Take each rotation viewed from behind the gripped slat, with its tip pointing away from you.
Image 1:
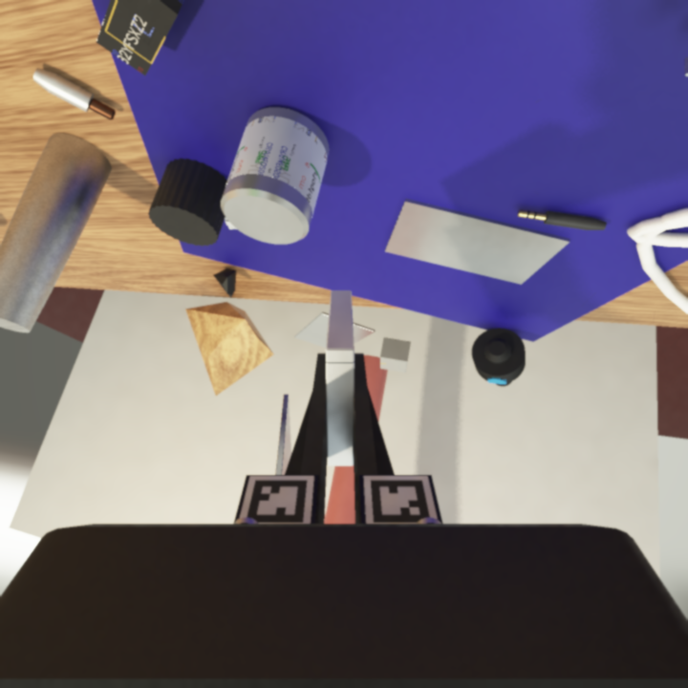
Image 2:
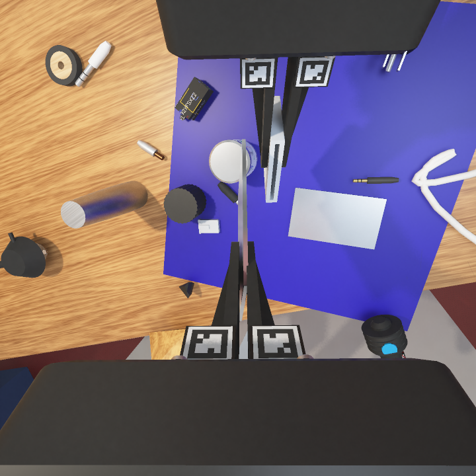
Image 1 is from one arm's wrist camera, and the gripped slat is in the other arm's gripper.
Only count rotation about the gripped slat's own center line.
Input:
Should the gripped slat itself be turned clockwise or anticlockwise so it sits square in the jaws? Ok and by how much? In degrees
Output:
4.0 degrees anticlockwise
